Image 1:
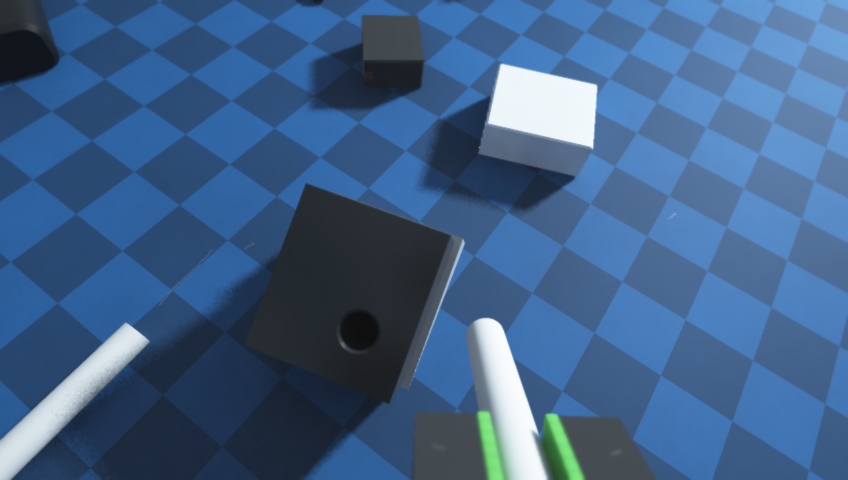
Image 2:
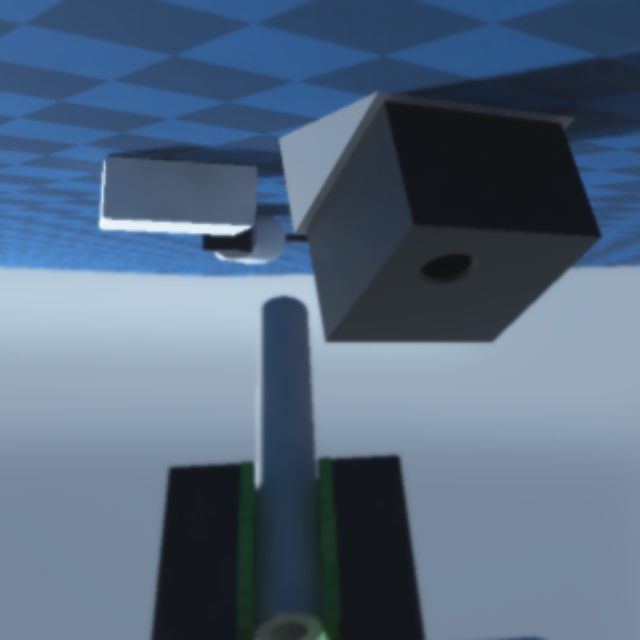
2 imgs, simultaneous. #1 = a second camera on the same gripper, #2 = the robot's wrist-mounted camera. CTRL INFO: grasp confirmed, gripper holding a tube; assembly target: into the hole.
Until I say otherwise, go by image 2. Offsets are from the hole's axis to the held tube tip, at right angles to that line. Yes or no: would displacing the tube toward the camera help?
No

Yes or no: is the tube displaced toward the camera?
Yes

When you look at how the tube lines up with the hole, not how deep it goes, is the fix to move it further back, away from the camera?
Yes

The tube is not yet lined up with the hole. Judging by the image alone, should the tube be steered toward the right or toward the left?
Toward the right

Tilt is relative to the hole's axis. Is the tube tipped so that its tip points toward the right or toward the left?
Its tip points toward the right.

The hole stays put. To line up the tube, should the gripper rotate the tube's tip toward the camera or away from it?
Rotate the tip 21° toward the camera.
